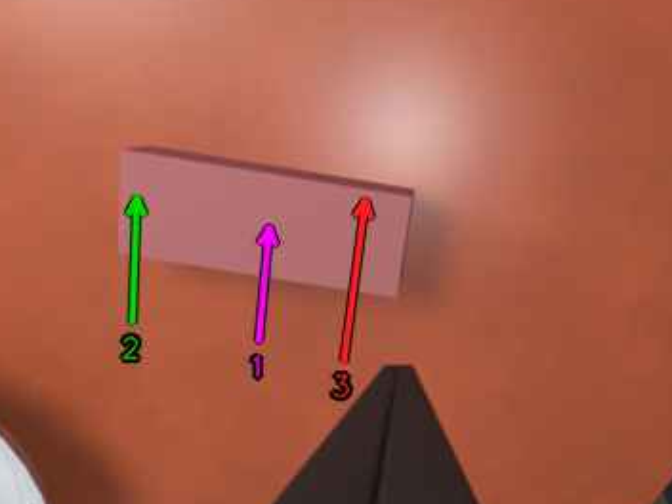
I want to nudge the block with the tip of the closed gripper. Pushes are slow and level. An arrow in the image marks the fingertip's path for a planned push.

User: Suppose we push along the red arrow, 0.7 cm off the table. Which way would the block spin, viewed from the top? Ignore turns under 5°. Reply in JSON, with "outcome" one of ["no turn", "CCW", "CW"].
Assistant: {"outcome": "CCW"}
